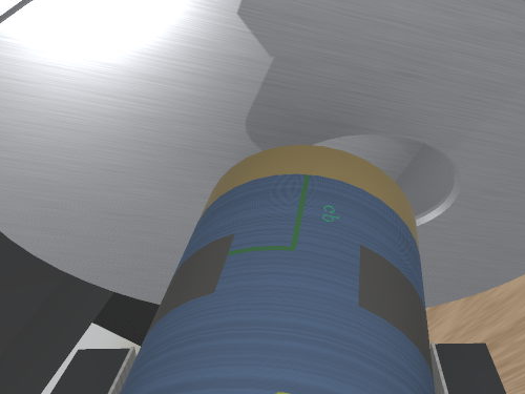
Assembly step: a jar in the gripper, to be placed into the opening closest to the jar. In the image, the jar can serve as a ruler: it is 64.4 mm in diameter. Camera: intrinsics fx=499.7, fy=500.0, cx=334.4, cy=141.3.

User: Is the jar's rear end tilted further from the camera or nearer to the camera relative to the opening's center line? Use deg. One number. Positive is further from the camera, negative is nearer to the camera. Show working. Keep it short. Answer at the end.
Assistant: If it were straight, the jar would be seen about 63° from end-on
It's seen about 42° from end-on
Its rear end leans 63 - 42 = 21° nearer to the camera, so its leading end points further from the camera
Final answer: -21
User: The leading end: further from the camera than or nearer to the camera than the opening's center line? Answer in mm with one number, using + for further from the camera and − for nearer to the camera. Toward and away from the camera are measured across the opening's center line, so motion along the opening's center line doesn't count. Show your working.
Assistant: Leading end at [310, 230], opening at [364, 193]
Gap along the axis ≈ 26.3 mm
Pushed straight in, it lands at [311, 160]
Its miss has a component of 34.0 px nearer to the camera
Scale that way ≈ 1.54 px/mm
Offset = 34.0 / 1.54 = 22.1 mm
Final answer: -22.1
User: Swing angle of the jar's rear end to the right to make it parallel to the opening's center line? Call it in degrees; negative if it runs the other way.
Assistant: 4
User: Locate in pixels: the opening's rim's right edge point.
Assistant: [454, 190]
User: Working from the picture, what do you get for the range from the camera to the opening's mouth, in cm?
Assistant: 18.9 cm
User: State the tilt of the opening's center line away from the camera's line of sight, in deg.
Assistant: 59 degrees
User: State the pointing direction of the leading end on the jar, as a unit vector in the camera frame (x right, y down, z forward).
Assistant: [0.07, -0.52, 0.85]
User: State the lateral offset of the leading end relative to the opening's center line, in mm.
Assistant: 28.8 mm
